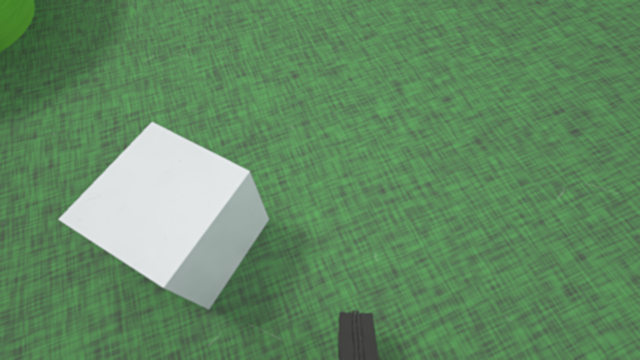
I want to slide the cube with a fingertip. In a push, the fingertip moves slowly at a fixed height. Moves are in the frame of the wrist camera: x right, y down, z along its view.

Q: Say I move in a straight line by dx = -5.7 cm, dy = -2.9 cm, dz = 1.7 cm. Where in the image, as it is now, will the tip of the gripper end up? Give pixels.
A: [216, 240]

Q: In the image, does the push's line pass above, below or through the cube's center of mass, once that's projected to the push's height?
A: Through it

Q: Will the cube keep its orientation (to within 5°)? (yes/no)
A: yes
